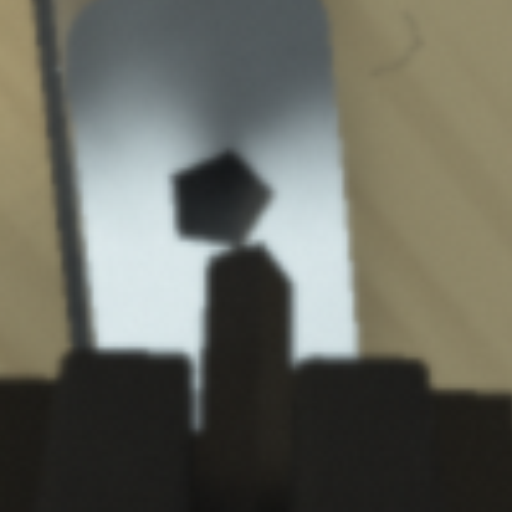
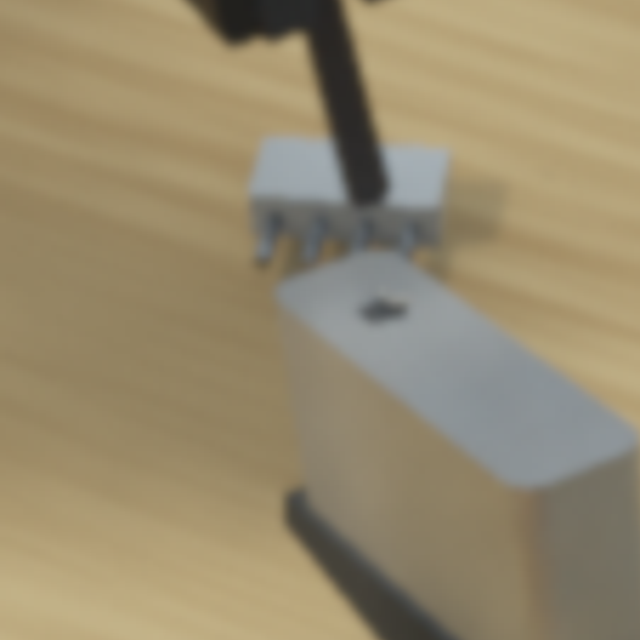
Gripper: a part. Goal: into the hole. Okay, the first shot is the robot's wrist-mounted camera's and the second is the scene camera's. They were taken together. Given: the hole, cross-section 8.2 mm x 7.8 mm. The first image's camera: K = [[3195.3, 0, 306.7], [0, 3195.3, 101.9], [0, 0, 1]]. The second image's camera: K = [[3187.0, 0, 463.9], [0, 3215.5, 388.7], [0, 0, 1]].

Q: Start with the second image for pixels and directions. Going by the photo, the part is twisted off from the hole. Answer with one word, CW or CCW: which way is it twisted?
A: CW
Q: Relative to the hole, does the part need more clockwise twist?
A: No.
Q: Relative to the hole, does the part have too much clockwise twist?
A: Yes.
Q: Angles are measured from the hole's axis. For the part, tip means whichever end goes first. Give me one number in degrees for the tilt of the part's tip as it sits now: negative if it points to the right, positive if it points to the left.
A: -5°
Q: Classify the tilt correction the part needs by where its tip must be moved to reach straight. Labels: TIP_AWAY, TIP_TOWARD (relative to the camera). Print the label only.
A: TIP_TOWARD
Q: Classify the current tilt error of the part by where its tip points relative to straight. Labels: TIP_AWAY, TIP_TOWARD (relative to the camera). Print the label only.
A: TIP_AWAY
